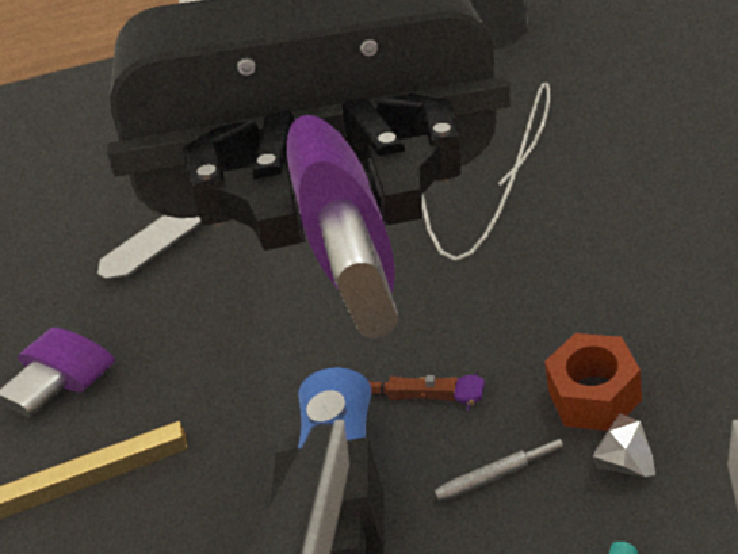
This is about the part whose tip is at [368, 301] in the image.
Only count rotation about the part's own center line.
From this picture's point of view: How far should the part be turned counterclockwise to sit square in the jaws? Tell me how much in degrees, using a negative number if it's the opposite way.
-12
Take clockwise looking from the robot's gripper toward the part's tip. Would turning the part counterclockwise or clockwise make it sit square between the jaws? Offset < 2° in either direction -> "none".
counterclockwise
